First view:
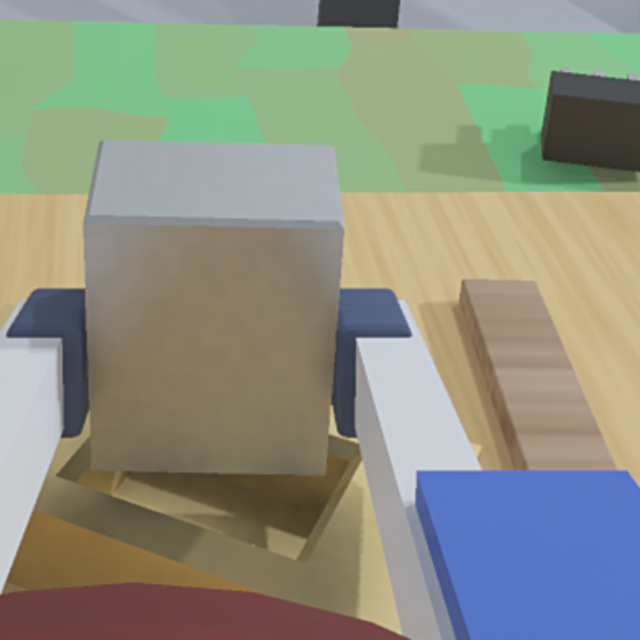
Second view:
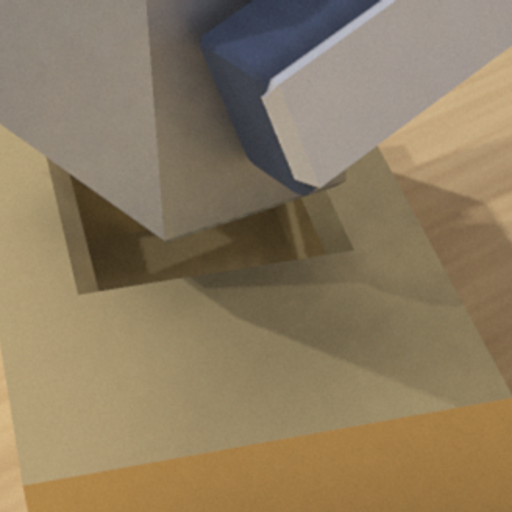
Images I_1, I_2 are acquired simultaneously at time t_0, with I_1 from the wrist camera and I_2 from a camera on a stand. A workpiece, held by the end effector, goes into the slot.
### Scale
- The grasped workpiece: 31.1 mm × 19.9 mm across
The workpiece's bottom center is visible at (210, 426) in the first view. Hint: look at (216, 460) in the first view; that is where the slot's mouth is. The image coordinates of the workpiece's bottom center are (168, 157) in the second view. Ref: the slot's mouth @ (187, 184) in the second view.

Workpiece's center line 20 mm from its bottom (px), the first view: (212, 309)
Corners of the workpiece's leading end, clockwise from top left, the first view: (110, 381), (313, 386), (319, 475), (97, 470)
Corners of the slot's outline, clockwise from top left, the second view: (60, 132), (264, 102), (328, 243), (97, 280)
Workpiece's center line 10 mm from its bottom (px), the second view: (160, 59)
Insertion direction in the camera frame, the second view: [0.04, 0.83, 0.56]
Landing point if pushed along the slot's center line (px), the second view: (173, 195)
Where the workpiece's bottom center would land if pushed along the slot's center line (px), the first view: (209, 449)

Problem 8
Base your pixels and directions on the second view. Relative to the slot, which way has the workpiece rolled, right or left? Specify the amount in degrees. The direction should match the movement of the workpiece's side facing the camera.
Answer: 23.5 degrees right

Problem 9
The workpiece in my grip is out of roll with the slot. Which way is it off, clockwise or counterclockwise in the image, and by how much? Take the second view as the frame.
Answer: Counterclockwise, by 23.5°.

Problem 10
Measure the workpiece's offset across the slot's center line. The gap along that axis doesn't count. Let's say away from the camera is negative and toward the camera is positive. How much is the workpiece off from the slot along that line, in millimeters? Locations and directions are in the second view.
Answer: +2.0 mm

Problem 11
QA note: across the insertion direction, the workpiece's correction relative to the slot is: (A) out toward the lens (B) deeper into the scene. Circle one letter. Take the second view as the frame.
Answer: B

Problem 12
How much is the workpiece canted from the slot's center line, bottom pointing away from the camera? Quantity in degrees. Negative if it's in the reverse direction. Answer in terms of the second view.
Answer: -0.2

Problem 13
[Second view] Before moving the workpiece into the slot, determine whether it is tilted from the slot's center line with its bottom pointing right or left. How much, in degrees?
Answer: 3.0 degrees left

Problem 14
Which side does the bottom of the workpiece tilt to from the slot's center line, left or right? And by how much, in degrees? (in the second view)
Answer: 3.0 degrees left

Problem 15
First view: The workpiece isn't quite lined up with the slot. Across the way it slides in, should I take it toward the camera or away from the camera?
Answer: toward
